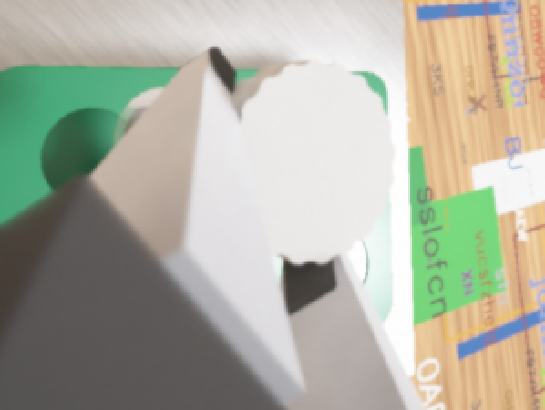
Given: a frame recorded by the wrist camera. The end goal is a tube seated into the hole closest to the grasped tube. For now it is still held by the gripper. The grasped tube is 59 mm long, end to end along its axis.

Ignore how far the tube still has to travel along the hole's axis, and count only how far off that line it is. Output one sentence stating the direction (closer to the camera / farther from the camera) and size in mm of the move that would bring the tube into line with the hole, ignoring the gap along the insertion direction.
Move it 3.1 mm closer to the camera.
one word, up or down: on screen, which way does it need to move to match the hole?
down
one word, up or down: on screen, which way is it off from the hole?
up
